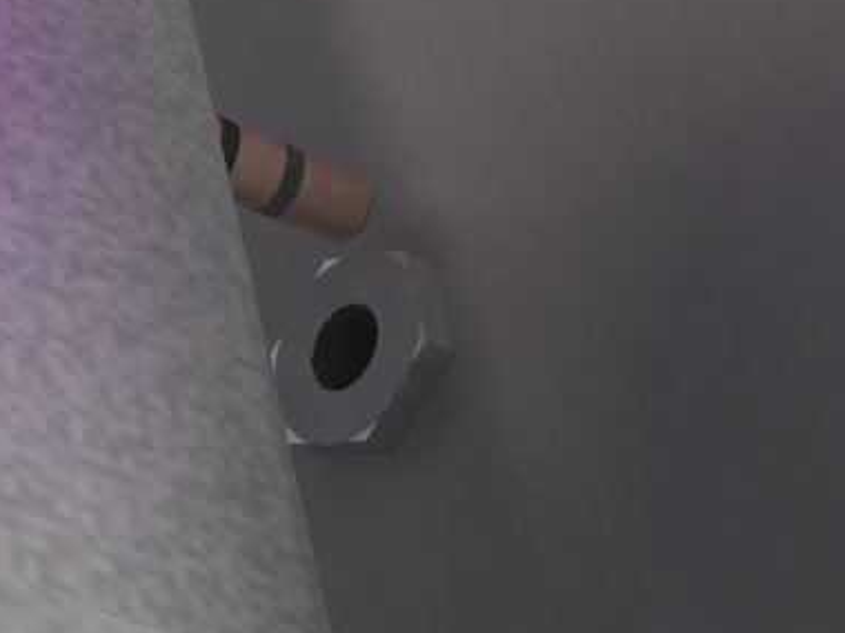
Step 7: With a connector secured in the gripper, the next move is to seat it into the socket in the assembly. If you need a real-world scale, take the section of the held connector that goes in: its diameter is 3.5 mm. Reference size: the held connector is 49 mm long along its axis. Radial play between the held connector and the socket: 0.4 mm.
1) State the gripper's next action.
Swing the connector's back end 3° toward the top of the picture and 7° to the near side, pivoting on its tip. Move the connector 5.9 mm toward the bottom of the picture and 3.0 mm to the near side. Then push it straight in.
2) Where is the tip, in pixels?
(357, 212)
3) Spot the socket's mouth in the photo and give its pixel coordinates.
(345, 347)
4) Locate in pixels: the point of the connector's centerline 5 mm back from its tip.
(268, 176)
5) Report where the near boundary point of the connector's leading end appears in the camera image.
(369, 217)
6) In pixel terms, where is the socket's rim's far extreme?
(319, 333)
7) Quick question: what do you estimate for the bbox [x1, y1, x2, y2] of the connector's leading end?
[341, 188, 373, 236]
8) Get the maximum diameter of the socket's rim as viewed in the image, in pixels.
93 px
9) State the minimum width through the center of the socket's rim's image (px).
59 px
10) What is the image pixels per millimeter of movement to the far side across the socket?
13.9
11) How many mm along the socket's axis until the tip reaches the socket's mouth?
0.3 mm
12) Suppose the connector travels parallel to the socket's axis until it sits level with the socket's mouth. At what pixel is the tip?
(362, 214)
